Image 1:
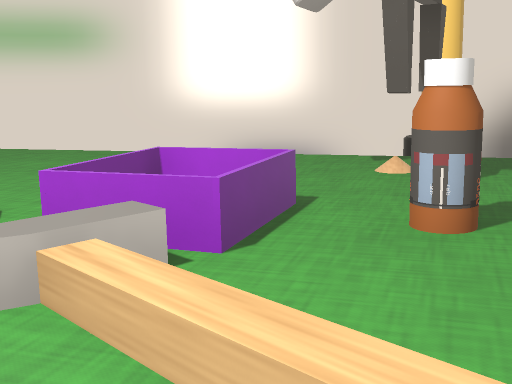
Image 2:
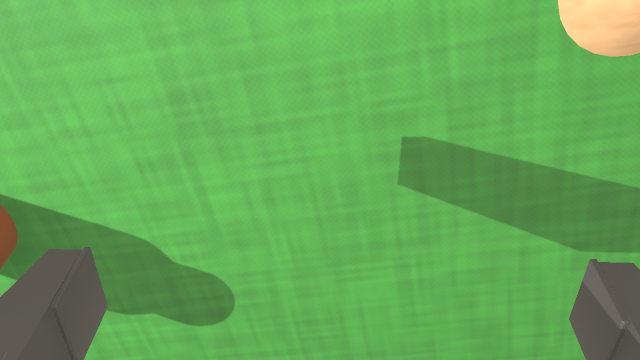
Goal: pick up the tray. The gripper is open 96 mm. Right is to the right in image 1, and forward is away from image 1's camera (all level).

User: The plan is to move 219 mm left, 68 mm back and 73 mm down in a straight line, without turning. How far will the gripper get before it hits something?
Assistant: About 227 mm
